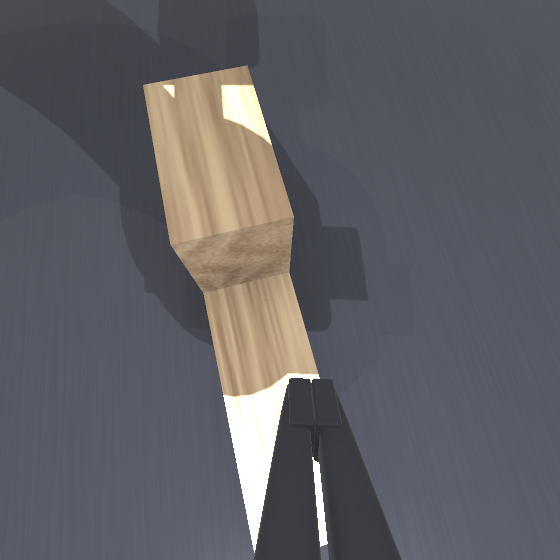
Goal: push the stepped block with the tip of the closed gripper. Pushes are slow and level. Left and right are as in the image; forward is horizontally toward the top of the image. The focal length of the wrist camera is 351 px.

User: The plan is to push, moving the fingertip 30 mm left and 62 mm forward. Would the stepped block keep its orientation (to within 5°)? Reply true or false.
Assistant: true
